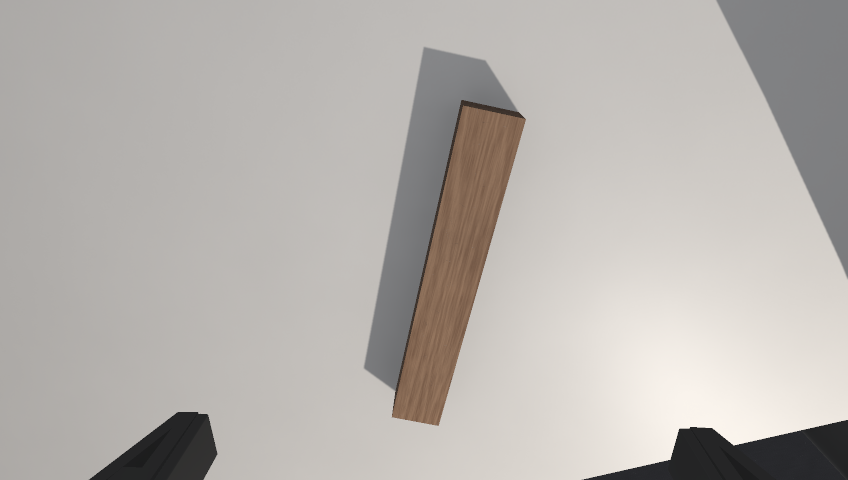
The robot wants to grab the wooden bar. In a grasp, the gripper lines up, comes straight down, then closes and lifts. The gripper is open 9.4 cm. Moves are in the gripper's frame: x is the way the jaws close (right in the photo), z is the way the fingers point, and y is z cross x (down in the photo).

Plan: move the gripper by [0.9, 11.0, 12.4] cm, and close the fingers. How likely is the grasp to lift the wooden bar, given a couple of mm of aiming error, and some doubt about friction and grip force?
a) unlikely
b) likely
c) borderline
c

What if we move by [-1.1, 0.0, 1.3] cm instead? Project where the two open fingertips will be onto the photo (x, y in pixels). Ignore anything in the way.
[195, 388] and [598, 399]

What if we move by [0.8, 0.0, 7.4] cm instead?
[330, 272] and [598, 277]

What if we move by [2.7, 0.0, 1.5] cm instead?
[355, 388] and [763, 399]

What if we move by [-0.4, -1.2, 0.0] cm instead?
[183, 387] and [663, 400]

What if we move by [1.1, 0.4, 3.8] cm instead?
[315, 342] and [648, 350]

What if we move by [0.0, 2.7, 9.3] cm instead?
[328, 309] and [555, 313]
